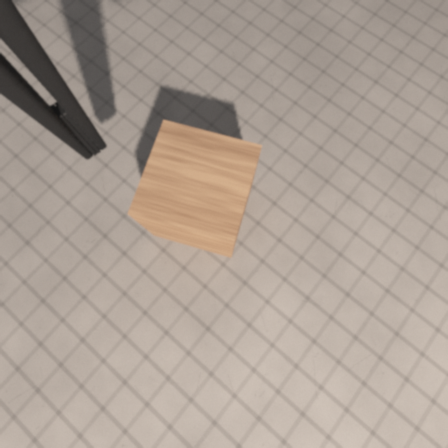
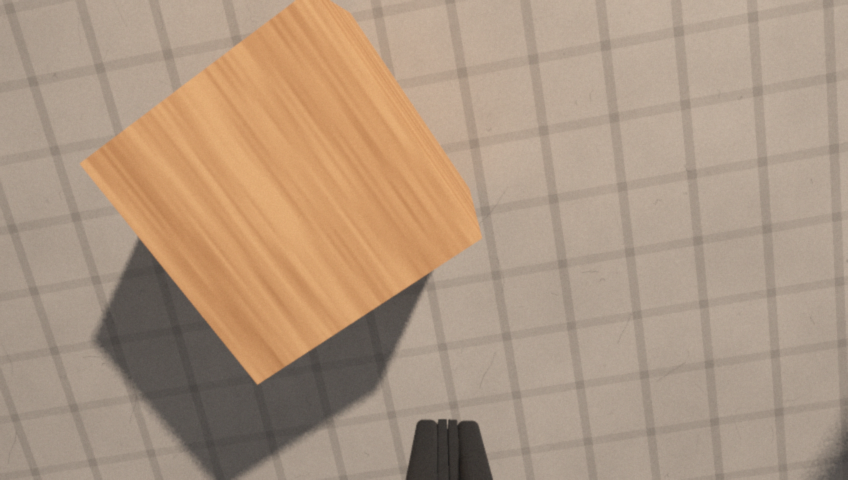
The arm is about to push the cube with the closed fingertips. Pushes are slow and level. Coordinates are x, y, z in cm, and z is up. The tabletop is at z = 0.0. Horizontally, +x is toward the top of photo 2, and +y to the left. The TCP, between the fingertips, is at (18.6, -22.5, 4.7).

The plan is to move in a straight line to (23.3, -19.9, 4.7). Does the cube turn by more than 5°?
No

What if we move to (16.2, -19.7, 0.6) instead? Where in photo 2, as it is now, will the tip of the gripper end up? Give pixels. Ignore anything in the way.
(356, 436)

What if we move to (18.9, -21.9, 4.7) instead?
(423, 427)

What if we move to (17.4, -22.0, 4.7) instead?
(424, 477)

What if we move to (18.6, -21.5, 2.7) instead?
(410, 396)

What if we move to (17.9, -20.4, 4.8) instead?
(362, 462)
